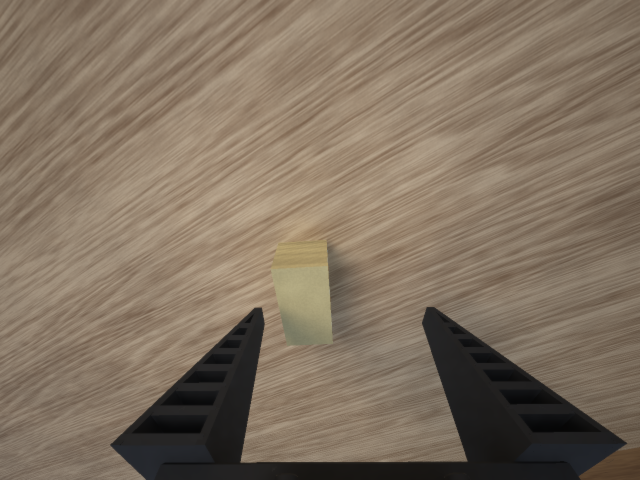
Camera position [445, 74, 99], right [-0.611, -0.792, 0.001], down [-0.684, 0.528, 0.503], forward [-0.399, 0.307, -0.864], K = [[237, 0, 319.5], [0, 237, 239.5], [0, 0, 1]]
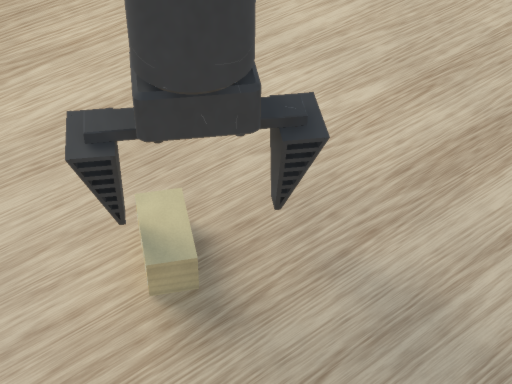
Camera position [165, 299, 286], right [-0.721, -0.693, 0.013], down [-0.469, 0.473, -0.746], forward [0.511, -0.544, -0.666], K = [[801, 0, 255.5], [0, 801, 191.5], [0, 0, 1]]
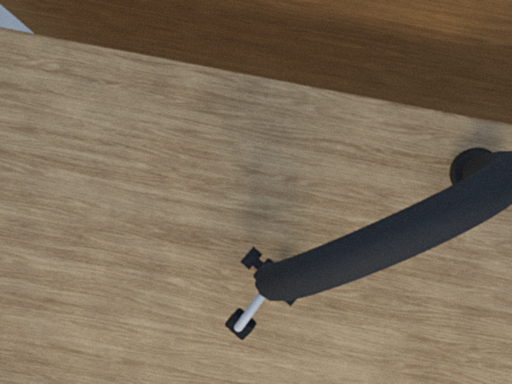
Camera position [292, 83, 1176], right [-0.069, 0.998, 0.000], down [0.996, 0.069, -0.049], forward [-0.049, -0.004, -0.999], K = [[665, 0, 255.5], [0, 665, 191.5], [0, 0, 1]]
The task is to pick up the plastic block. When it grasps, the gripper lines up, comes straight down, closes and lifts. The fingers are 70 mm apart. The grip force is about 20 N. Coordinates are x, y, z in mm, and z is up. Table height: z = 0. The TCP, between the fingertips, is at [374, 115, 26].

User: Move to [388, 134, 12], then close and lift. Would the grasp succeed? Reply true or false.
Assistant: true

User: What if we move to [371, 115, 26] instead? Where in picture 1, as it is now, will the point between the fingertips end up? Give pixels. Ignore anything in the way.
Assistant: [348, 320]
